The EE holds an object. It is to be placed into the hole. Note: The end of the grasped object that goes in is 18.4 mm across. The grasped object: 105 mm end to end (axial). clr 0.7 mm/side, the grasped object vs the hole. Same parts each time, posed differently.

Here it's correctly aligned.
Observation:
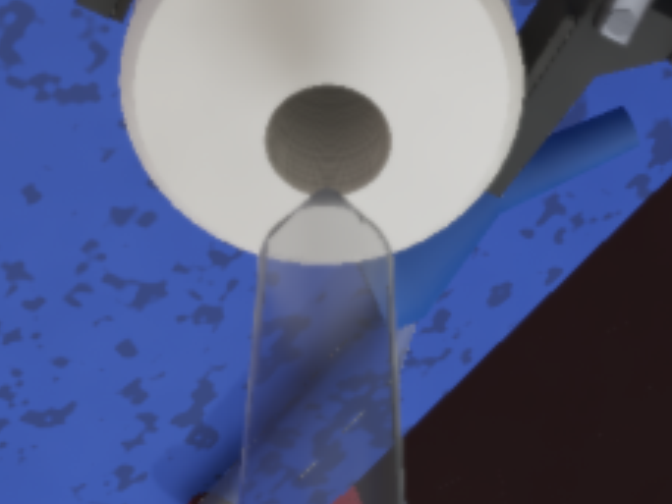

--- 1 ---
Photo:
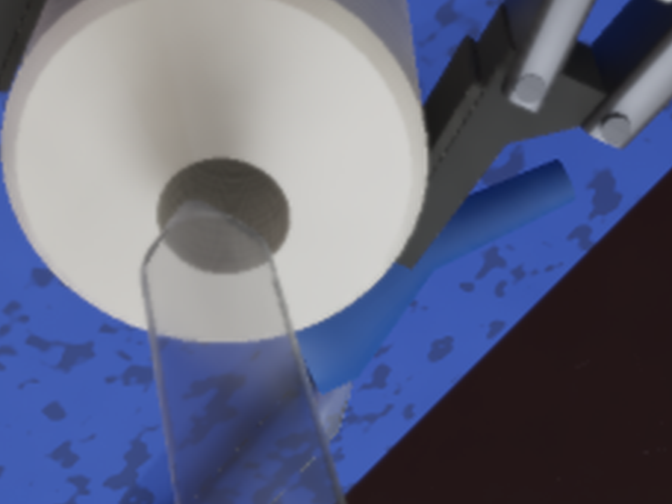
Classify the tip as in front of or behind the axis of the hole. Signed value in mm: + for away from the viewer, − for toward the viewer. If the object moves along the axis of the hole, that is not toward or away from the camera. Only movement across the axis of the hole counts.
-1.2

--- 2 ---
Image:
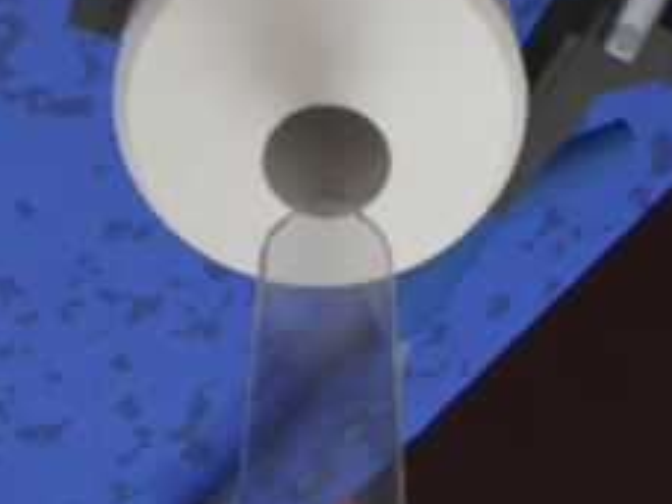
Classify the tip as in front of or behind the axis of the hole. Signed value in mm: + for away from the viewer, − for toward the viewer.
0.2
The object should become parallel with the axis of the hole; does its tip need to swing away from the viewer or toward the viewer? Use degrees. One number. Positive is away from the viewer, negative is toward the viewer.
0

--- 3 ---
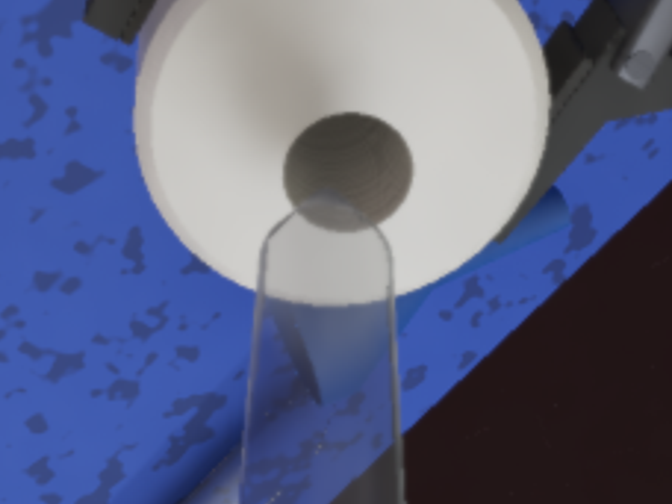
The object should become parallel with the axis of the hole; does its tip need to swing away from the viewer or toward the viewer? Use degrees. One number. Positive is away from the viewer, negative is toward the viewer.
3

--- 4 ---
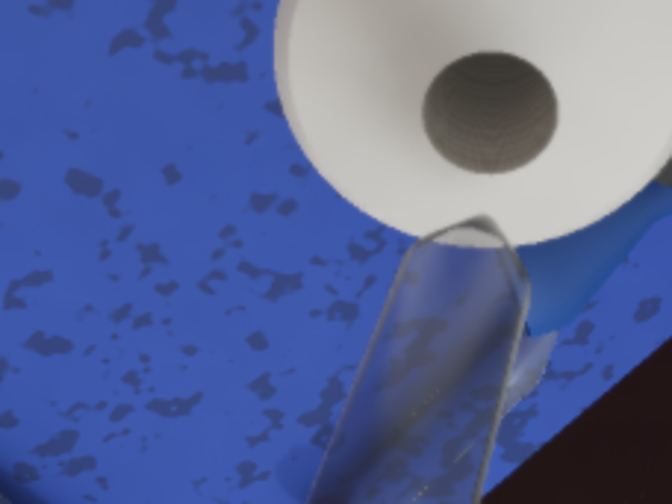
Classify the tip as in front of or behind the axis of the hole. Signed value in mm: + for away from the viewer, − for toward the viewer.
13.4
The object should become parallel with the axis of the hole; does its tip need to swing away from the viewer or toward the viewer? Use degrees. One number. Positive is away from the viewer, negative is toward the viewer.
-1
